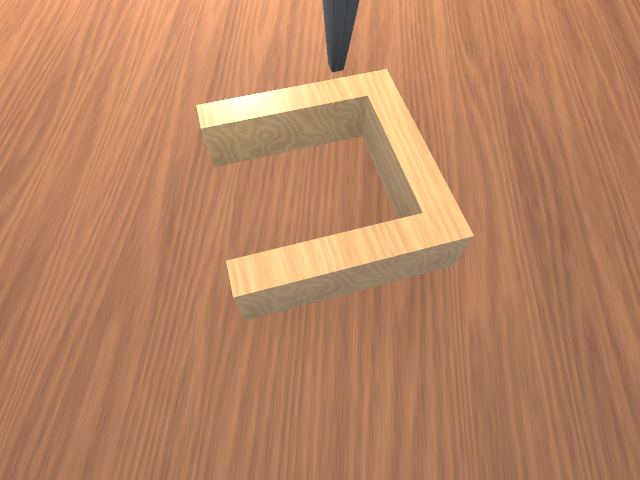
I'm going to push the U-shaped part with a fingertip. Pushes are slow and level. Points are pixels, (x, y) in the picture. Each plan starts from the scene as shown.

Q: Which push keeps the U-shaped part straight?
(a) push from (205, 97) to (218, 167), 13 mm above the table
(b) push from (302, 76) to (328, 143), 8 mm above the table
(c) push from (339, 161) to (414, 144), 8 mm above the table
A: (b)
